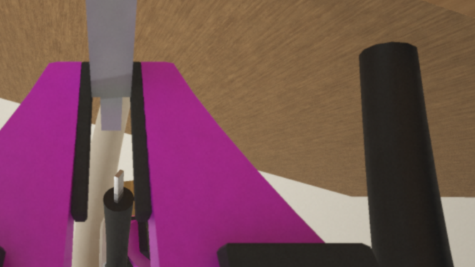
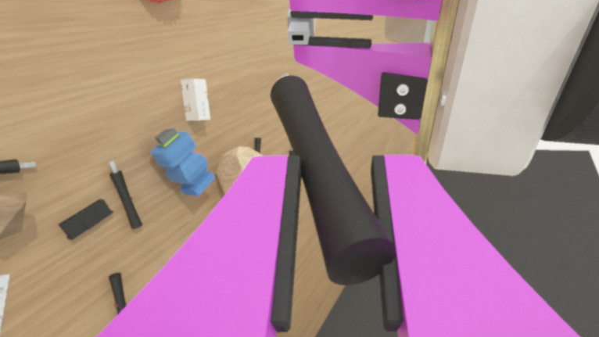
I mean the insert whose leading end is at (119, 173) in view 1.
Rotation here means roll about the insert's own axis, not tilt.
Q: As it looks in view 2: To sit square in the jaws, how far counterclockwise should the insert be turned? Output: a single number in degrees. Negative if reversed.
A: -30.5
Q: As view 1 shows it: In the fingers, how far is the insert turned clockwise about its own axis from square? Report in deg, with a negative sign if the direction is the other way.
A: 30.5
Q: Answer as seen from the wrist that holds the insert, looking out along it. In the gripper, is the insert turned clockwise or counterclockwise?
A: Counterclockwise
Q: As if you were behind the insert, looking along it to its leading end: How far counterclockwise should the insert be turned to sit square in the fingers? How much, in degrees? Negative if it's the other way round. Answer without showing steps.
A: -30.5
